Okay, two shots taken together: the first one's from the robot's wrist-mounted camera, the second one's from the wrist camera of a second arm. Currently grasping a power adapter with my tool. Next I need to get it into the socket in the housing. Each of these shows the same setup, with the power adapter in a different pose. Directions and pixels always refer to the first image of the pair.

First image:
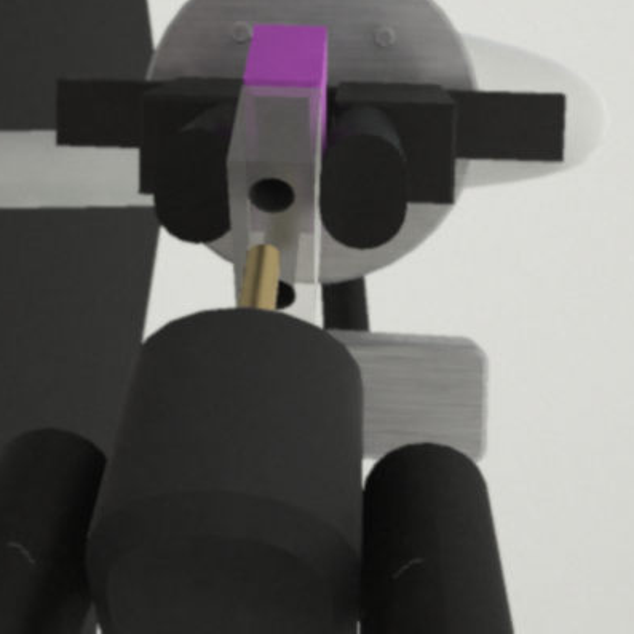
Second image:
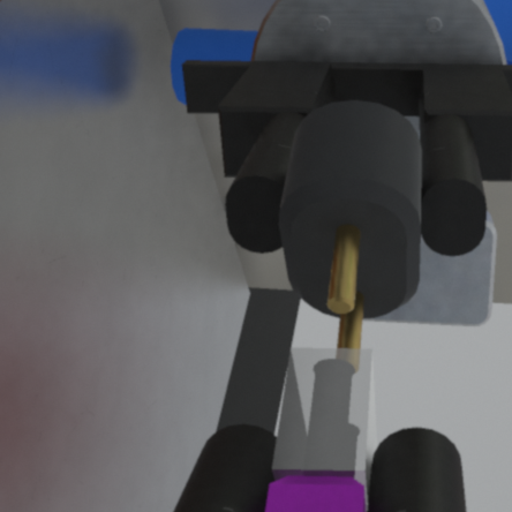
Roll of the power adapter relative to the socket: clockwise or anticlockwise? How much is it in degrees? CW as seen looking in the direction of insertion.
0°
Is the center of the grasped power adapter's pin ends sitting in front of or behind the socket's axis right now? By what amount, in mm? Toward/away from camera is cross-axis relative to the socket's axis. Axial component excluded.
0.0 mm
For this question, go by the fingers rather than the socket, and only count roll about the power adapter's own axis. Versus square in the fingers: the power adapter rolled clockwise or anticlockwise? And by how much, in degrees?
0°
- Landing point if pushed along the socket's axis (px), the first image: (273, 247)

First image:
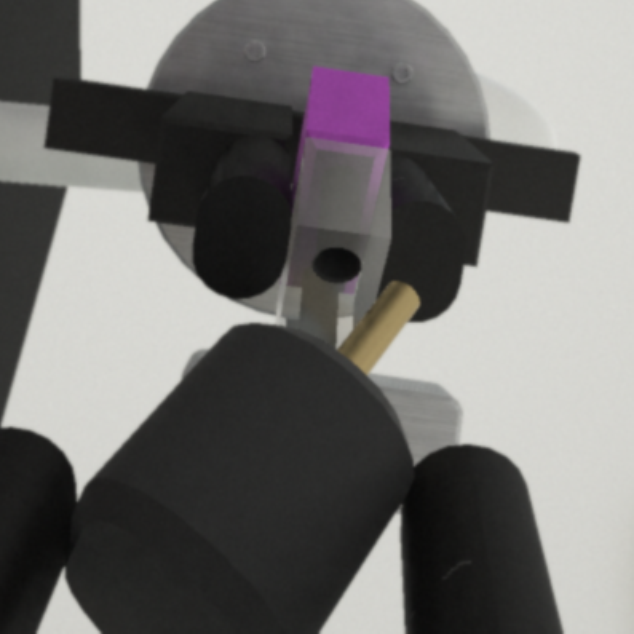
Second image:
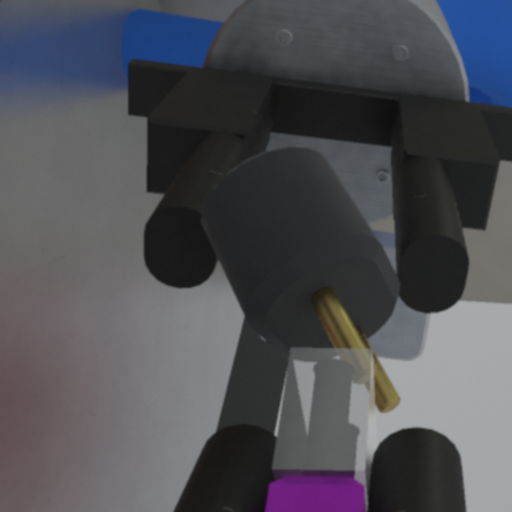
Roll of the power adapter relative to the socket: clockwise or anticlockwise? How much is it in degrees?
14° clockwise
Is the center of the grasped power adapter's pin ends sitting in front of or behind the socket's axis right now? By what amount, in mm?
2.4 mm in front
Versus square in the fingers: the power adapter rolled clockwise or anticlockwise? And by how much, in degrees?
21° clockwise
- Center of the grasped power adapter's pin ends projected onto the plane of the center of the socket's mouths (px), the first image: (378, 305)

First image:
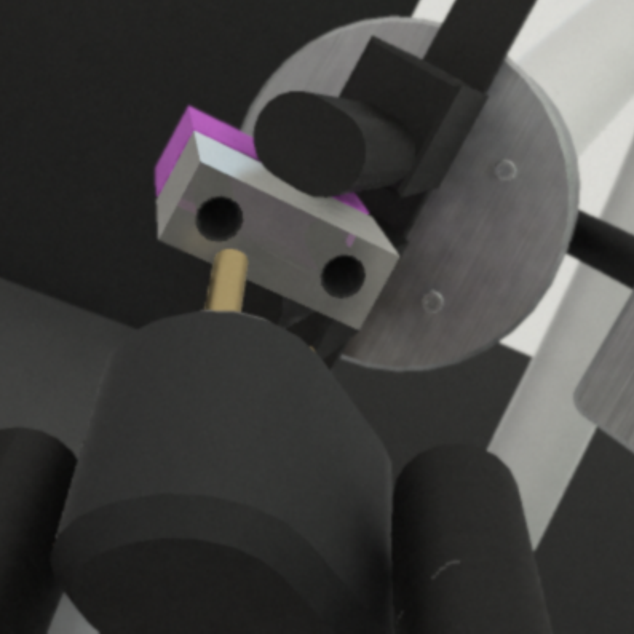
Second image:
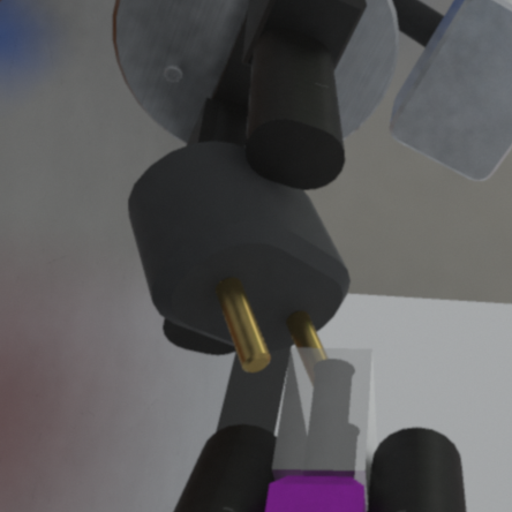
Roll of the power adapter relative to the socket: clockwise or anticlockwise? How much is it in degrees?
33° clockwise
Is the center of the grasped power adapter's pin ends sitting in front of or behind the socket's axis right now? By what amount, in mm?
5.6 mm behind
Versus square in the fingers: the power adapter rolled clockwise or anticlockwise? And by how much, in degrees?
27° anticlockwise
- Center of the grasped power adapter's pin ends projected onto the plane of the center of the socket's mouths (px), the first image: (264, 297)

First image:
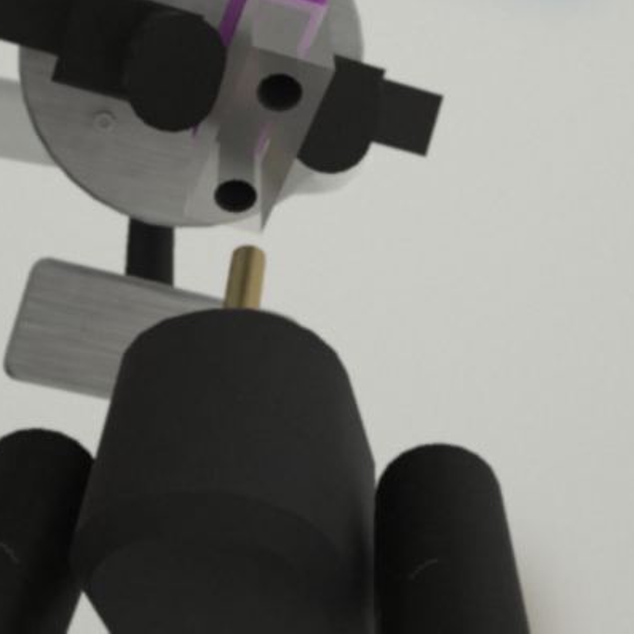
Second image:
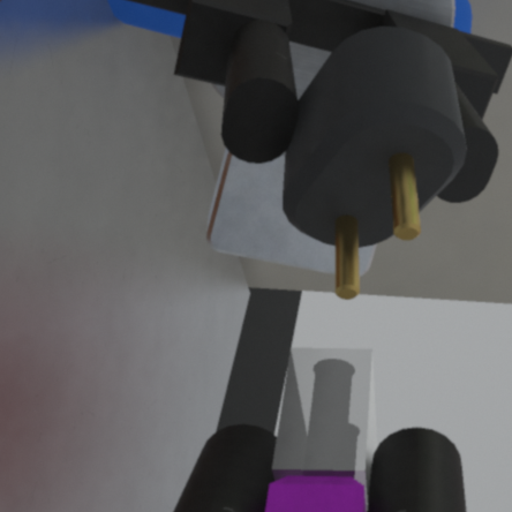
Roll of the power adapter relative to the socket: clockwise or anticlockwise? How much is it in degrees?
33° anticlockwise
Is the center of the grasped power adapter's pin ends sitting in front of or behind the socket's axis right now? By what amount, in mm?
12.7 mm behind
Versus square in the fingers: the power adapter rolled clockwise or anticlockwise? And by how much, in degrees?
13° anticlockwise
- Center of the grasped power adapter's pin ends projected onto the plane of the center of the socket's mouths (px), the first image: (266, 215)

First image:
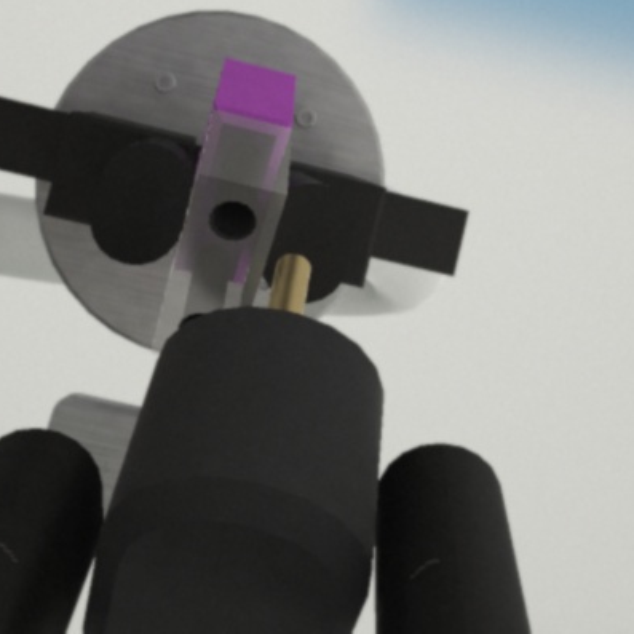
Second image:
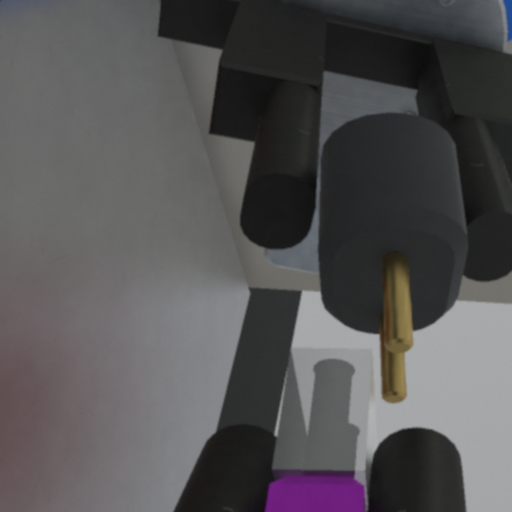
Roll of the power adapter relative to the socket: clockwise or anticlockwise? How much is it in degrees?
3° anticlockwise
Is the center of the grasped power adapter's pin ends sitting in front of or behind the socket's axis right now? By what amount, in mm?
1.8 mm behind
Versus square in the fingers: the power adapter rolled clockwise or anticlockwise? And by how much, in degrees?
12° clockwise
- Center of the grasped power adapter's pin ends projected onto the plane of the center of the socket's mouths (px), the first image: (280, 294)
